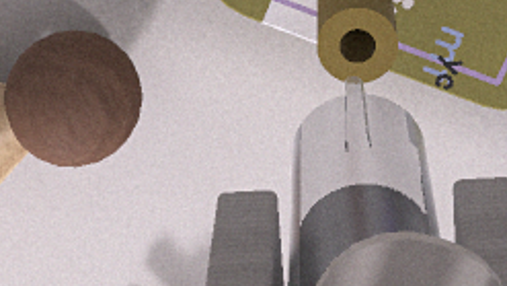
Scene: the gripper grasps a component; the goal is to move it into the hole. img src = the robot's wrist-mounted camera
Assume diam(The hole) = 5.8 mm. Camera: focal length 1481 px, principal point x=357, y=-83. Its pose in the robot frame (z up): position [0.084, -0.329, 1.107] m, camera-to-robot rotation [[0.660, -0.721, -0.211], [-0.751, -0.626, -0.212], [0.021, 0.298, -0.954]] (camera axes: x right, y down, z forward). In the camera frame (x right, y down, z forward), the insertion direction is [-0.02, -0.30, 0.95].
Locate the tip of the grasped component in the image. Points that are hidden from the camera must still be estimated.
x=353, y=84

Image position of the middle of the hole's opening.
x=357, y=46

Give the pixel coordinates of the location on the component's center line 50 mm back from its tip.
x=365, y=260

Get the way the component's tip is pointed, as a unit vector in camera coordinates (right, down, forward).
[-0.03, -0.30, 0.95]

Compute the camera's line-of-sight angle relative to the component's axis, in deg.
24°

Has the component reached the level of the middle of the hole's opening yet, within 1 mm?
No

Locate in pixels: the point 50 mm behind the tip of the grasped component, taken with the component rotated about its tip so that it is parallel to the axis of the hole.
x=361, y=259

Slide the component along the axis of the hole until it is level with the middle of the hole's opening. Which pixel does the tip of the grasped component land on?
x=352, y=46

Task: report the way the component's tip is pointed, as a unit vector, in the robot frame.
[0.00, 0.01, -1.00]

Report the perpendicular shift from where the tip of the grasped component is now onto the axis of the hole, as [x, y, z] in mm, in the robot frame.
[0.6, -0.6, 0.0]

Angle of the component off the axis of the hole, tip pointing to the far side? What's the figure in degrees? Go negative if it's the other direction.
0

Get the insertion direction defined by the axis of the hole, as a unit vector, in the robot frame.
[0.00, 0.00, -1.00]

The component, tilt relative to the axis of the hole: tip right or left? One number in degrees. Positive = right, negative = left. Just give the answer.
-1

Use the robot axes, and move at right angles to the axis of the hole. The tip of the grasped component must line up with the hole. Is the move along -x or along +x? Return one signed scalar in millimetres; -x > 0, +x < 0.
-1

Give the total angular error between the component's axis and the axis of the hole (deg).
1°
